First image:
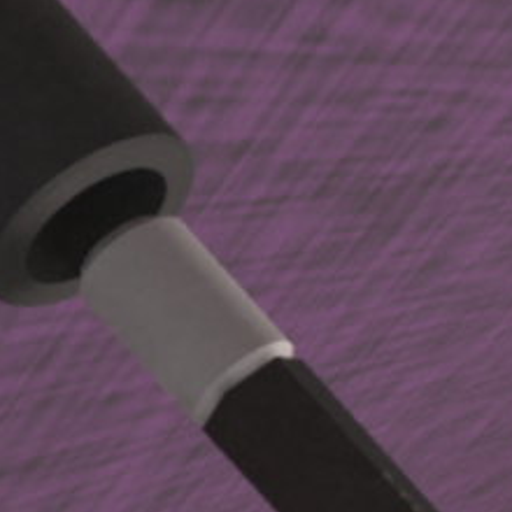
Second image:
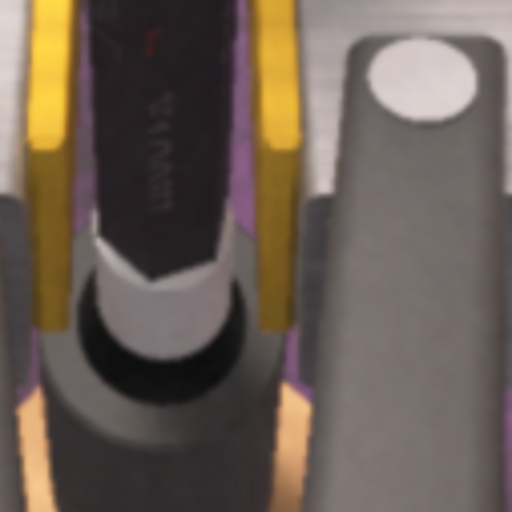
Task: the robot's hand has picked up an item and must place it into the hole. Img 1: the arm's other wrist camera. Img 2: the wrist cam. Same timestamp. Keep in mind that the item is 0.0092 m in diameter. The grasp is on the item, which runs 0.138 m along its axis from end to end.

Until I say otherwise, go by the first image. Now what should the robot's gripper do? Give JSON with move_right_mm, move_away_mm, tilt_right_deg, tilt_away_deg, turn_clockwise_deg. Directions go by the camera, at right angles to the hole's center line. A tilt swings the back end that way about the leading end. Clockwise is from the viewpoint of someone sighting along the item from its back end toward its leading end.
{"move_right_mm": -0.2, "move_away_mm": -0.7, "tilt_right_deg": 0, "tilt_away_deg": 0, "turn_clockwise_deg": 0}
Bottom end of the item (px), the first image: [123, 250]
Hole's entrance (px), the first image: [98, 226]
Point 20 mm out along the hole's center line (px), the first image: [285, 435]
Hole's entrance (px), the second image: [161, 318]
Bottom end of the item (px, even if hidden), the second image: [164, 296]
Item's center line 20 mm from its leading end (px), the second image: [164, 176]
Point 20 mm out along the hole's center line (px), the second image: [161, 201]
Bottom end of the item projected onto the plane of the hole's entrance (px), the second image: [164, 308]
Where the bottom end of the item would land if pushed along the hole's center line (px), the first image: [103, 228]
